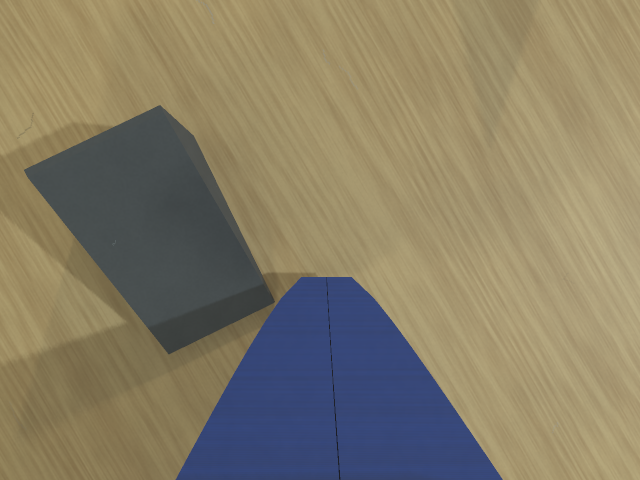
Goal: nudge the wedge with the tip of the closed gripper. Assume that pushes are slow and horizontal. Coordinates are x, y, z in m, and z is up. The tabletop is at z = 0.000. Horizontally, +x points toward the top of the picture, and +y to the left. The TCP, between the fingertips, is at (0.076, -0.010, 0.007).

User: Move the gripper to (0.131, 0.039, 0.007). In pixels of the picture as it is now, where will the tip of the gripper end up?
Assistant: (158, 101)

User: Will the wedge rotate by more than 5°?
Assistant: Yes
